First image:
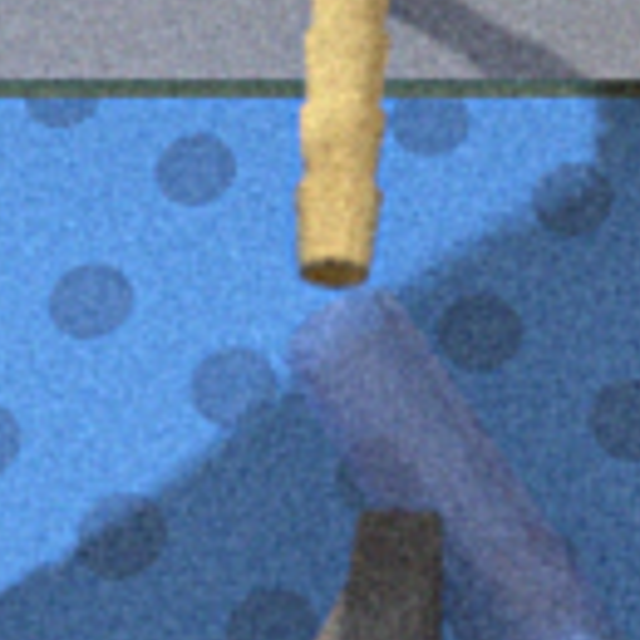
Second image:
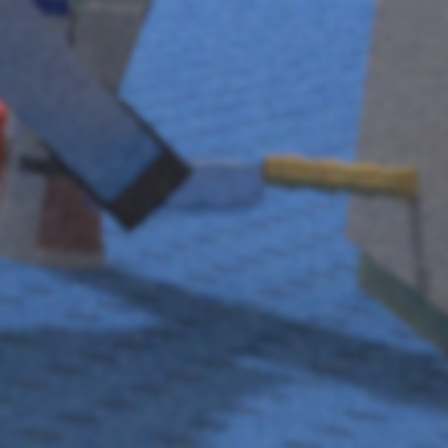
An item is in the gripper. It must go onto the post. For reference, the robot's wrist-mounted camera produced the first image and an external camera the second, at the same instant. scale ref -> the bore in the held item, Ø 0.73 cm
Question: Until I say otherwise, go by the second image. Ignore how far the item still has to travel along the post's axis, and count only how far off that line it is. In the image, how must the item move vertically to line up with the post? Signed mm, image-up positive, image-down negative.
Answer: +3.6 mm
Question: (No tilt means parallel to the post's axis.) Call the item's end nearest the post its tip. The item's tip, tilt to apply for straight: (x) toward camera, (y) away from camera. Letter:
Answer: x
